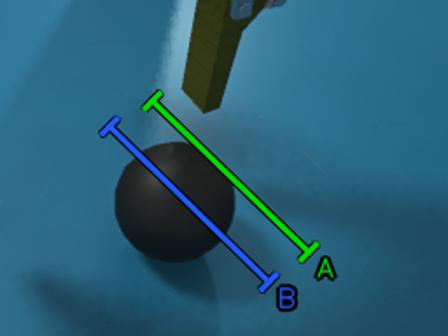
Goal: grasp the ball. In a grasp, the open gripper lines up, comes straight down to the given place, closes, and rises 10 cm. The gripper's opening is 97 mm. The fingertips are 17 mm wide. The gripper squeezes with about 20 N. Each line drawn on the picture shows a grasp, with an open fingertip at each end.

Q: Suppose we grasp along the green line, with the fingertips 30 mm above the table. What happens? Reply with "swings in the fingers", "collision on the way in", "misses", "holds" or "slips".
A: slips
